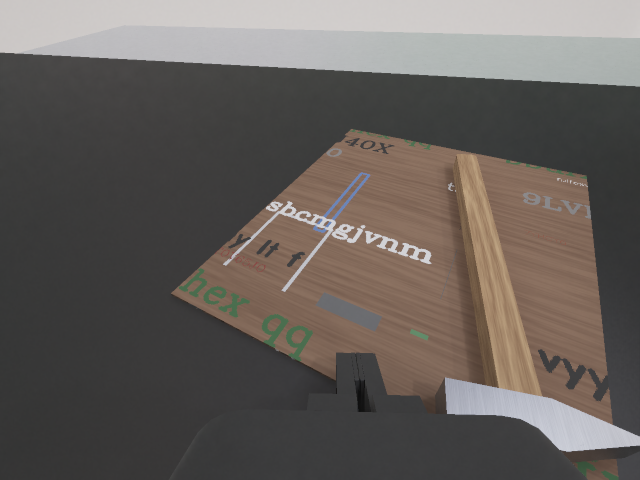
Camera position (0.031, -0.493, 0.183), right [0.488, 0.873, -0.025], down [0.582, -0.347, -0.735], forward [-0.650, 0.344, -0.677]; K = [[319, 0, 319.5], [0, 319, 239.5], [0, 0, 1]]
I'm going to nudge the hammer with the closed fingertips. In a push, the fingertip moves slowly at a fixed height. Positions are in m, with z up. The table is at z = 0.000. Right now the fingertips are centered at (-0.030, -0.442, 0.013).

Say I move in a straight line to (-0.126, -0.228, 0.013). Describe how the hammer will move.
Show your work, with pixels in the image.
The push goes from (355, 373) to (484, 179).
In the image, it goes mostly up.
The center of mass is at (507, 379).
The push's line passes left of the center of mass.
Pushing up, left of the center of mass, turns it clockwise.
Answer: It slides, and turns clockwise by about 10° (seen from above).

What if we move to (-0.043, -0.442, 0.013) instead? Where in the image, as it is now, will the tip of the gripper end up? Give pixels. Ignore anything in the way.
(342, 353)

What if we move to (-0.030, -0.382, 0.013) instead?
(437, 324)

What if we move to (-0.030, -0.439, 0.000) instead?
(357, 380)

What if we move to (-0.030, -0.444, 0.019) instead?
(351, 370)
